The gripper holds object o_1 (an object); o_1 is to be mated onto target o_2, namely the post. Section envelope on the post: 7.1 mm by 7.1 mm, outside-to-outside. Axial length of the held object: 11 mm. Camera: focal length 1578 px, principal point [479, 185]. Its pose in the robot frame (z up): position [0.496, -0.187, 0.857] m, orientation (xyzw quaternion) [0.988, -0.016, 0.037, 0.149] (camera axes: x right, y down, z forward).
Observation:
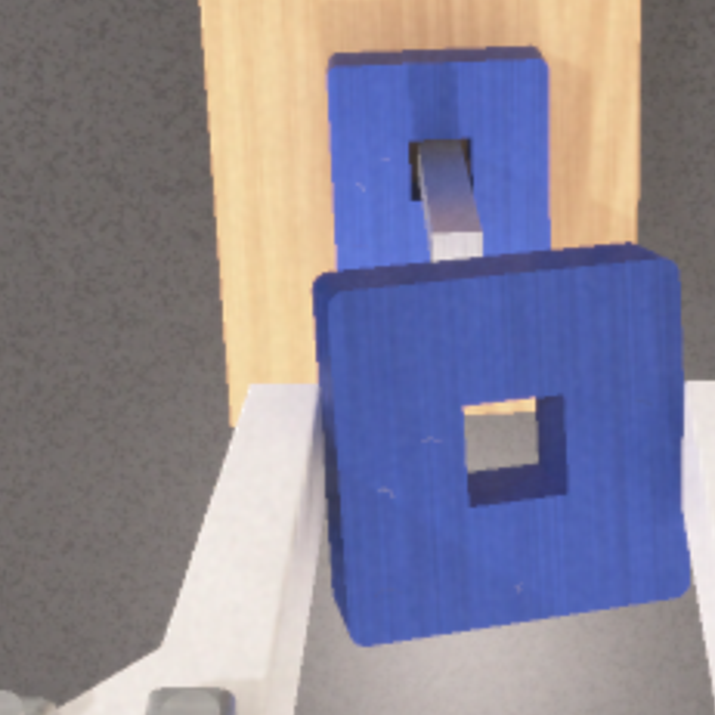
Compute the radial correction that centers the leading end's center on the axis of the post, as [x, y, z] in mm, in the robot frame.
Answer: [0.2, -0.5, 0.0]
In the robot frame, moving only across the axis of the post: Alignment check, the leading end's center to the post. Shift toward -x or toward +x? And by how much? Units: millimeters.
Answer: +x, 0.2 mm
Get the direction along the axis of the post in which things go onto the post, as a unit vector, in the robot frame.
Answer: [0.00, 0.00, -1.00]
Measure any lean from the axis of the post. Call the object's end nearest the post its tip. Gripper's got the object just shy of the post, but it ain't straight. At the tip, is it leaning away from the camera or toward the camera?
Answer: Away
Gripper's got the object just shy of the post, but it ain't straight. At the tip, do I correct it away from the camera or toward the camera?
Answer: Toward
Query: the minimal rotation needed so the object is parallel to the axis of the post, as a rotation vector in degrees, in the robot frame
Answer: [9, -10, 0]
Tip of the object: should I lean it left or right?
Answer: Right.
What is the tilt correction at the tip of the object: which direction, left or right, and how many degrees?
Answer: Right, 11°
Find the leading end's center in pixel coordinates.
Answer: [489, 422]
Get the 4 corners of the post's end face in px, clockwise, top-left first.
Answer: [432, 233], [482, 231], [483, 278], [433, 280]
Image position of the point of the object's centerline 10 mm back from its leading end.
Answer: [513, 448]
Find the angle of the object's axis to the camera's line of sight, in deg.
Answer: 21°
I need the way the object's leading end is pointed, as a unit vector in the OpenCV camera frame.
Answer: [-0.25, -0.12, 0.96]
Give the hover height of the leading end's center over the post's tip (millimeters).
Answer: 55.2 mm
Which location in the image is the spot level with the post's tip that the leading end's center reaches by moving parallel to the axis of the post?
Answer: [456, 252]
